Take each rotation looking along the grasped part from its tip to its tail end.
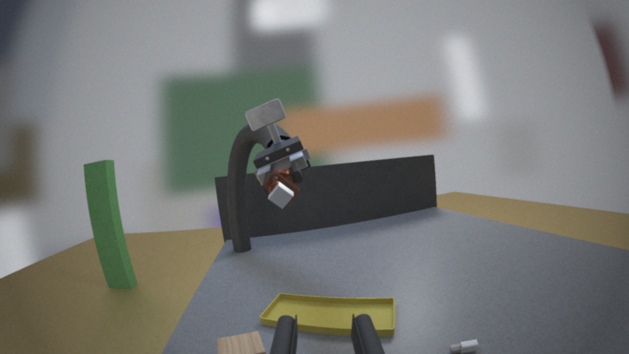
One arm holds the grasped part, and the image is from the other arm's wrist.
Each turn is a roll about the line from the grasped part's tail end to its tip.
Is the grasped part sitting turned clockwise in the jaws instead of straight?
no
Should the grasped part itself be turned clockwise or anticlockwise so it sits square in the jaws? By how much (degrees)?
29.1° clockwise
